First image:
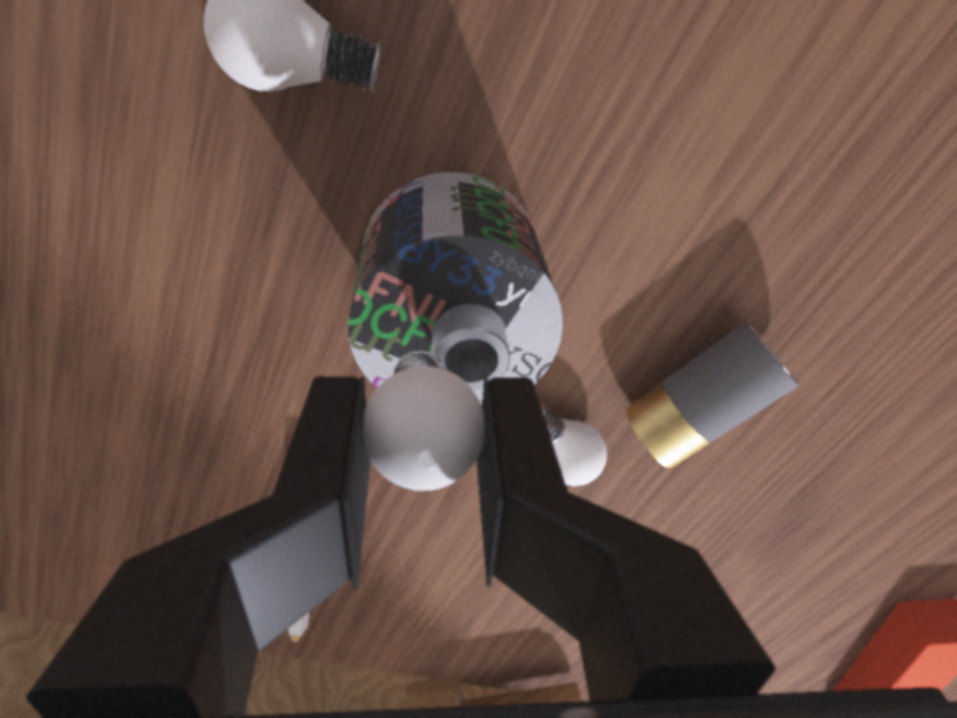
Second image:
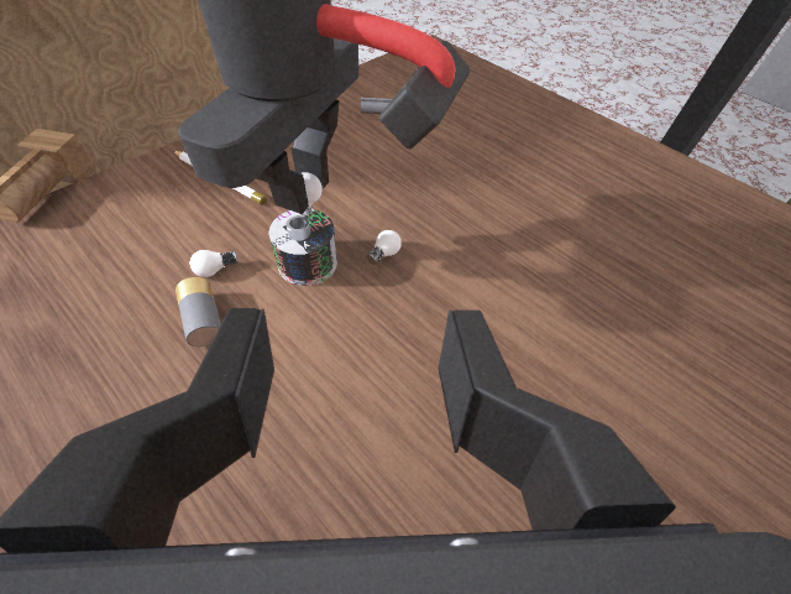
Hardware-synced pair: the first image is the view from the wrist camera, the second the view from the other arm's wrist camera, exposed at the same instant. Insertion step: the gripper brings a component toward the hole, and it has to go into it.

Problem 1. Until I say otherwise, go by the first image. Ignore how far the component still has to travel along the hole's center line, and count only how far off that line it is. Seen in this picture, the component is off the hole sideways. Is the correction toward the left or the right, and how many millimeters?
Toward the right, 12.2 mm

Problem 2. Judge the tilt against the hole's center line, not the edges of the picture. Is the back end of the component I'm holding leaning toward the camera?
Yes.

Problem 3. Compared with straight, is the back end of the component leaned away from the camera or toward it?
Toward the camera

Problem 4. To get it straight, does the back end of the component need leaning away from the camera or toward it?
Away from the camera

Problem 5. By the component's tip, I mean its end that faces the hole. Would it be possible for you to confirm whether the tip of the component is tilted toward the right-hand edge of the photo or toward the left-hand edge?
It is tilted toward the left-hand edge.

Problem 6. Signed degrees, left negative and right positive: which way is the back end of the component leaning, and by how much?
+4°

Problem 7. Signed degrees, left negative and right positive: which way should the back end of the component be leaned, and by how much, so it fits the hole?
-4°
